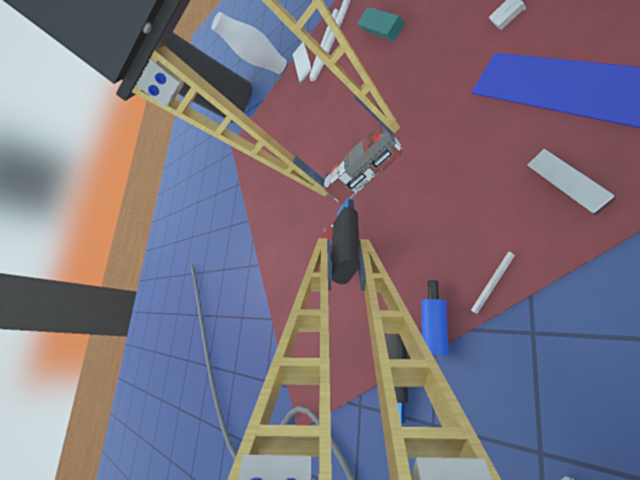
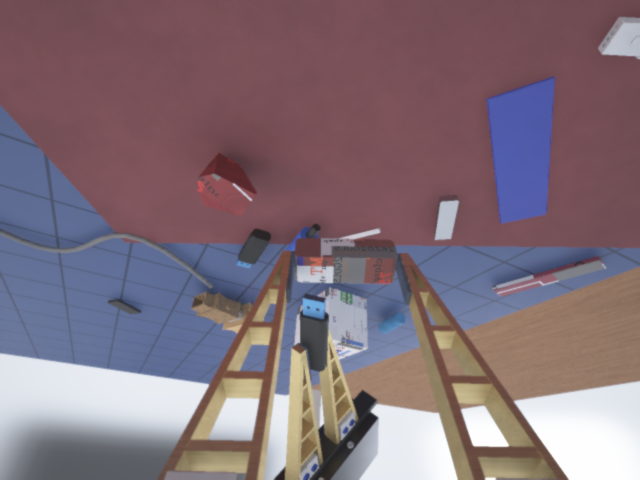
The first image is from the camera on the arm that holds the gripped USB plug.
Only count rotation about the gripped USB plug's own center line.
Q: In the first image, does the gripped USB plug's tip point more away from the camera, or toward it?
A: away
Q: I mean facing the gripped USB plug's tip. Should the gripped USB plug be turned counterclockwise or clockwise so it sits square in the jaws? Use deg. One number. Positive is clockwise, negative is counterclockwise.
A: 25
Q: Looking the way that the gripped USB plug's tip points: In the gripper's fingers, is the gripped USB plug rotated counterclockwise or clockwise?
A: clockwise
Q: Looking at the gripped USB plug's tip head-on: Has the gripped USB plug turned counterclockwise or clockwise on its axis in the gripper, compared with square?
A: counterclockwise
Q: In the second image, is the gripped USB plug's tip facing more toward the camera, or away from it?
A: toward
